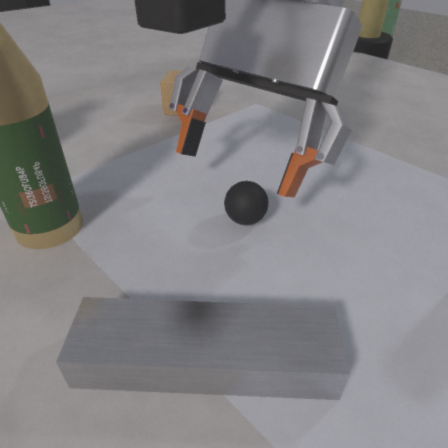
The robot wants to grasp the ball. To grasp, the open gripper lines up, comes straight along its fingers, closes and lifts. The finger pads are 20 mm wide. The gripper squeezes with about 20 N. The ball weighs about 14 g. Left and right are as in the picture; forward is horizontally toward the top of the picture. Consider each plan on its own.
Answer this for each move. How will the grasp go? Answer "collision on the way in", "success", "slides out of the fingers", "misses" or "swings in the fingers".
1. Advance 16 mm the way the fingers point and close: success
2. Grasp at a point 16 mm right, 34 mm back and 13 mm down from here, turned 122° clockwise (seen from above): slides out of the fingers
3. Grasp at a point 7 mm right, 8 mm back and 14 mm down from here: success
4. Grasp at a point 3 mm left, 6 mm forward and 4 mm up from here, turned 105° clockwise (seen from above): misses
